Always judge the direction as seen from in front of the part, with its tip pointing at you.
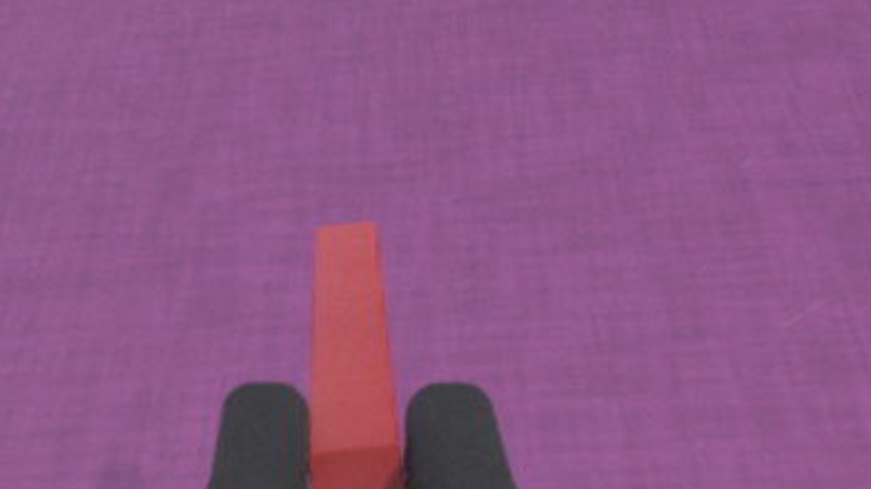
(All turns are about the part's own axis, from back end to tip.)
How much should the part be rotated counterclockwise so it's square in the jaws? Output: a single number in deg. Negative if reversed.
7
